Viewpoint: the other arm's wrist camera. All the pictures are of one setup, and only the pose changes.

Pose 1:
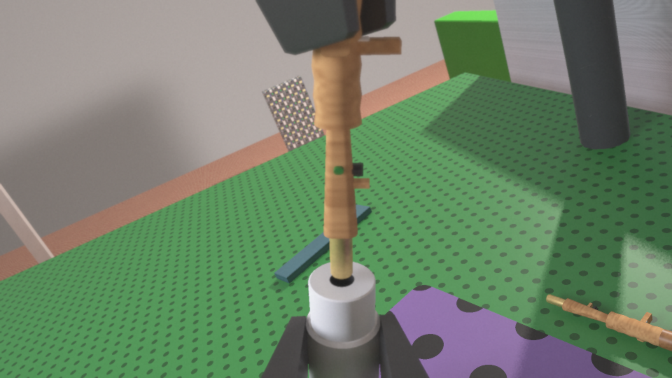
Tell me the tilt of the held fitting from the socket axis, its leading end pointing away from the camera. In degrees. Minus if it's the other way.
0
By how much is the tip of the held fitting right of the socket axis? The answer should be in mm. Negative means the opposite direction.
0.0
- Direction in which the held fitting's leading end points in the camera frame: [0.02, 0.90, 0.44]
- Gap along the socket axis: 2.4 mm

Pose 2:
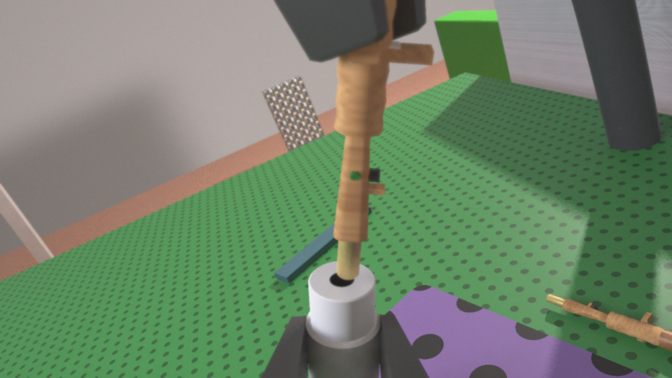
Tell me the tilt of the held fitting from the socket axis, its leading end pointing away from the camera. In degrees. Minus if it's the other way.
5
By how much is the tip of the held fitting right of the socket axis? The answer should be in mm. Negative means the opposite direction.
1.7
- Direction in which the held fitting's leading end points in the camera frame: [-0.05, 0.86, 0.51]
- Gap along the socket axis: 2.7 mm

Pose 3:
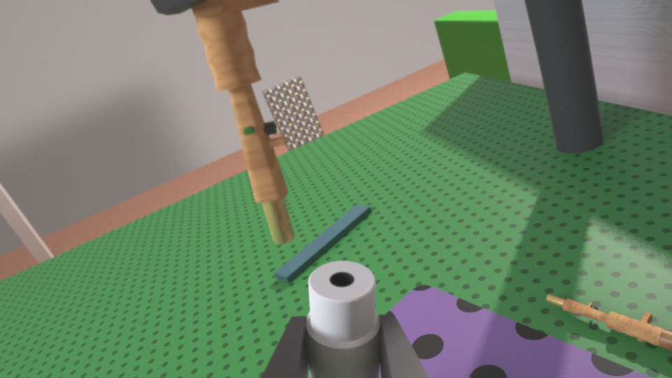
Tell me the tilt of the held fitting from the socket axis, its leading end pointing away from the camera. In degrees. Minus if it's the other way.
-5
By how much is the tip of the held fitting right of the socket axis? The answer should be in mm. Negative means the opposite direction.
-15.3
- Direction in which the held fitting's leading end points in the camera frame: [0.22, 0.91, 0.36]
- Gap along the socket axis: 11.2 mm

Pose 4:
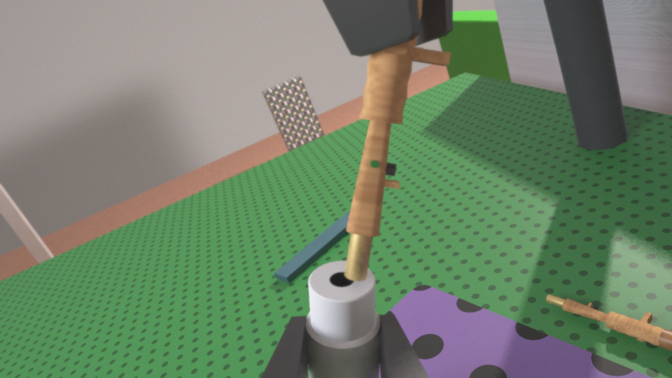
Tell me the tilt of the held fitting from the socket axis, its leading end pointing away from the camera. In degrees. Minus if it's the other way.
-15
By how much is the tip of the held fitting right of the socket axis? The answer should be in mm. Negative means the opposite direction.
3.7
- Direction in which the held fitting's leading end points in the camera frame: [-0.15, 0.97, 0.20]
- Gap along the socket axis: 1.2 mm

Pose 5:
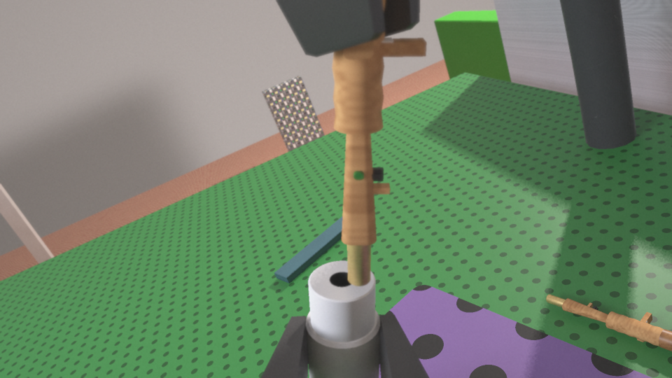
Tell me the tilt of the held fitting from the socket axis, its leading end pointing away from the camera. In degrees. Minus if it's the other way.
0
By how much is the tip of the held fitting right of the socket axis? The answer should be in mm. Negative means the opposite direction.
4.8
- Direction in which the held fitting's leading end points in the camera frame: [0.02, 0.90, 0.44]
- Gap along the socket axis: 2.5 mm

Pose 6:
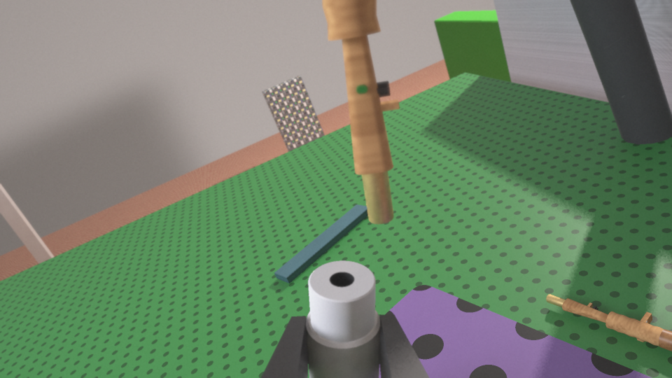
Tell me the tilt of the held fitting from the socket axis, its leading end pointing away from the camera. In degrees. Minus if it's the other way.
-5
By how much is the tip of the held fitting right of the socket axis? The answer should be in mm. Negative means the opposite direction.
10.4
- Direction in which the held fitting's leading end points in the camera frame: [0.17, 0.92, 0.35]
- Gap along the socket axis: 23.3 mm
